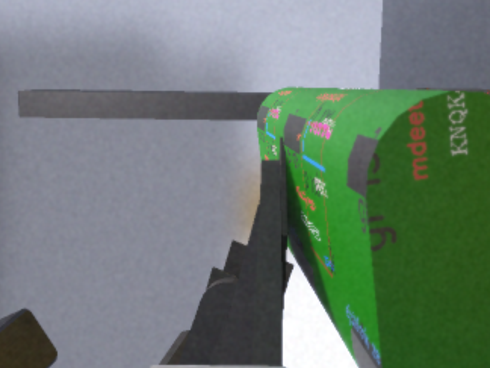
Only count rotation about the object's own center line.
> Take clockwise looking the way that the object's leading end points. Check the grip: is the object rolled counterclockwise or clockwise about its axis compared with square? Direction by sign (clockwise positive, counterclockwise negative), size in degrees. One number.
-8
